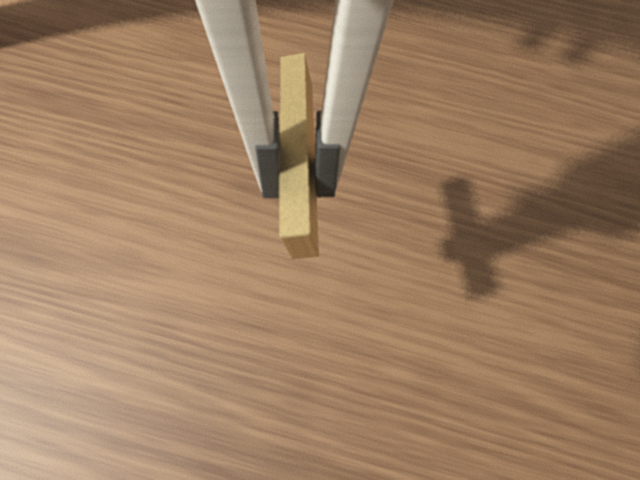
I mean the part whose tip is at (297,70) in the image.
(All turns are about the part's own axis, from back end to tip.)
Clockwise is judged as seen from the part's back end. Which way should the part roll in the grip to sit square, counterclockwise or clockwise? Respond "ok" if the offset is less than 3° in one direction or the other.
Clockwise
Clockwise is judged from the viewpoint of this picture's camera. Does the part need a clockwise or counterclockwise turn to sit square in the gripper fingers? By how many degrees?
12° clockwise
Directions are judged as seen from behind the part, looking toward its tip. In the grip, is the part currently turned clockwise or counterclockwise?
Counterclockwise
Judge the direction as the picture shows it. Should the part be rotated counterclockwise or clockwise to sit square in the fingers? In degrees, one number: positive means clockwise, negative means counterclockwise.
12
